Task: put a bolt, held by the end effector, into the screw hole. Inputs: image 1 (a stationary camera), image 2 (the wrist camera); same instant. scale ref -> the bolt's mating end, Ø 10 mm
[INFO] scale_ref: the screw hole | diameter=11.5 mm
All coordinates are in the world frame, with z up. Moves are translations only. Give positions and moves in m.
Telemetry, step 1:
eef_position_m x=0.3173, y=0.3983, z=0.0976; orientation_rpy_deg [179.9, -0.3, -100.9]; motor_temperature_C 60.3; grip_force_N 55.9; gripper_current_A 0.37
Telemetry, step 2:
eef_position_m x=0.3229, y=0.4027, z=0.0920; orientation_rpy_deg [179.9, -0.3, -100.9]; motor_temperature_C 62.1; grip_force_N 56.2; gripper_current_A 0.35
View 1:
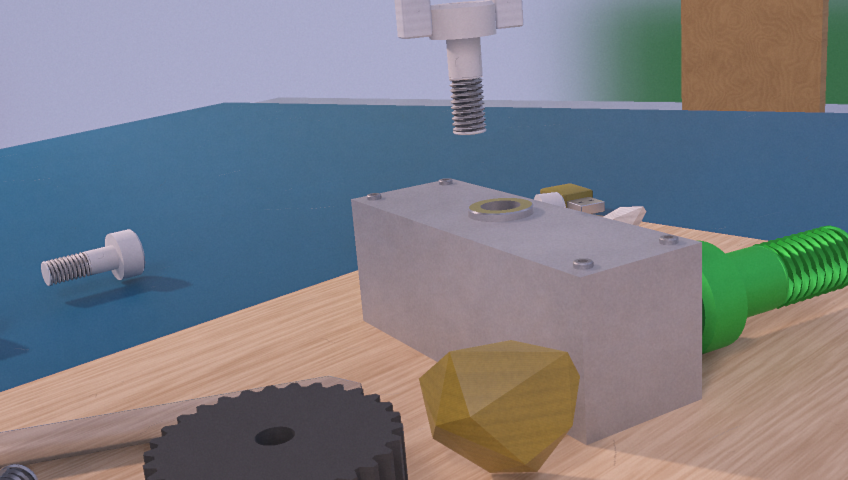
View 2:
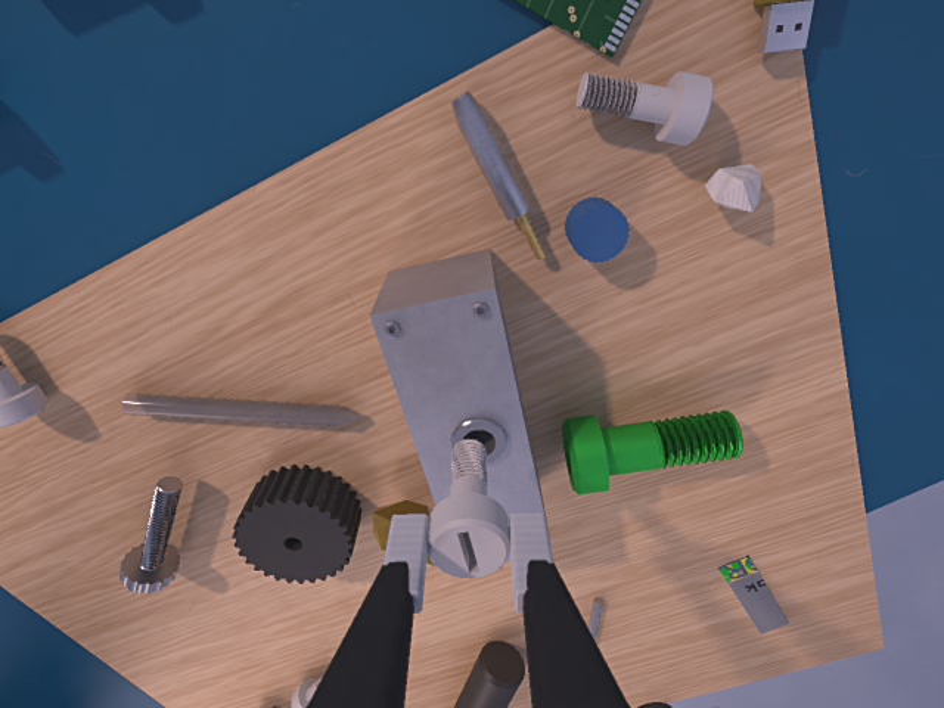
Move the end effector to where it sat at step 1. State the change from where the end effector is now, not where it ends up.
x=-0.0056, y=-0.0044, z=0.0056
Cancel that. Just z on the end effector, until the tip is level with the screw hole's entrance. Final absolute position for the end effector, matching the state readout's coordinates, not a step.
x=0.3229, y=0.4027, z=0.0721
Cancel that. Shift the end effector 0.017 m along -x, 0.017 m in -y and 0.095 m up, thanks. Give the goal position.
x=0.3059, y=0.3857, z=0.1870
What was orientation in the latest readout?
[179.9, -0.3, -100.9]
